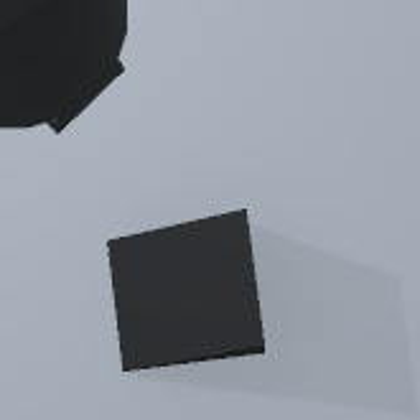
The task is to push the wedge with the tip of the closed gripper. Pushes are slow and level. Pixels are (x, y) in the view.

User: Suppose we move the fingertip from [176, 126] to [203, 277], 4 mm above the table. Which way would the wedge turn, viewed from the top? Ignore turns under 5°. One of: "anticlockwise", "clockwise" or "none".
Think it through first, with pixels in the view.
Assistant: In the view, it goes mostly down.
The center of mass is at [203, 291].
The push's line passes through the center of mass.
Pushing down, through the center of mass, slides it with almost no turn.
Answer: none
